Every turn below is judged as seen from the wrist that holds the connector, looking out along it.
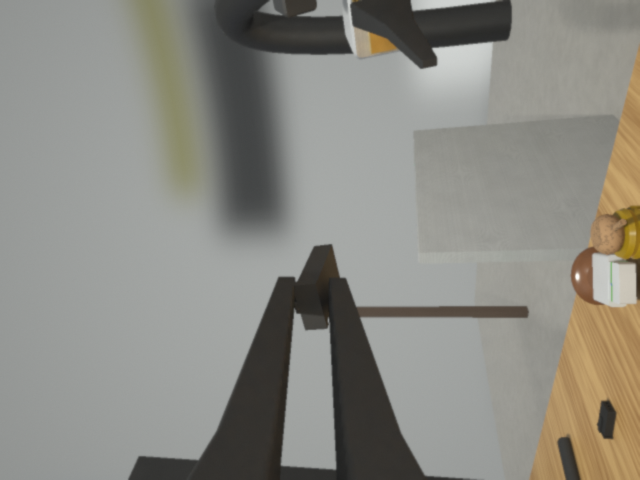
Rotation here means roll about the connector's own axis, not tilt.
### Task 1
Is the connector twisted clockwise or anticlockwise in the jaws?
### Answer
anticlockwise
